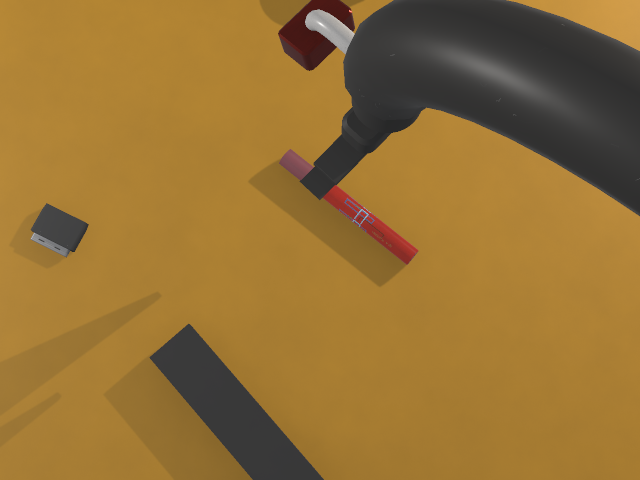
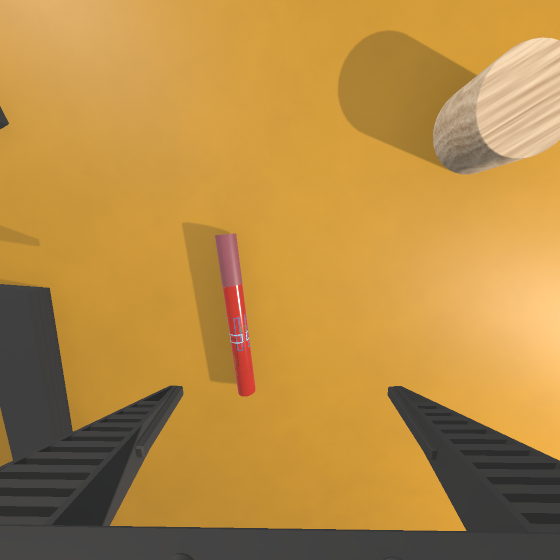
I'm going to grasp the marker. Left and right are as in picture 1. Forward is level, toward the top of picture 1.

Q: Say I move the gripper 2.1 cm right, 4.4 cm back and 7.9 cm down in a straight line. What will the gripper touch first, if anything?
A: Nothing
